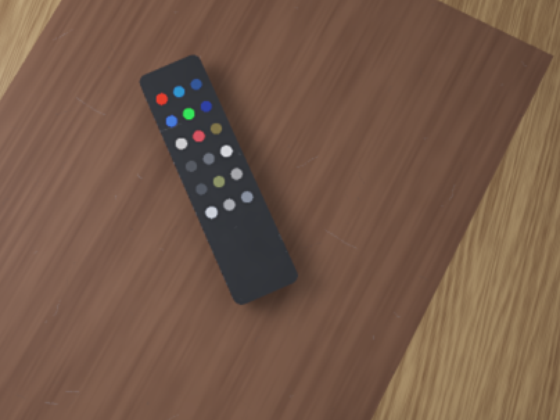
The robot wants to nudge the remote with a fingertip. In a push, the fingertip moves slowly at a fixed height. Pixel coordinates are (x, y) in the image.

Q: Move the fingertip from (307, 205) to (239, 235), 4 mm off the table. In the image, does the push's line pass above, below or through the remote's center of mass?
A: Below it

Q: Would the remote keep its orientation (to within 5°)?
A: No
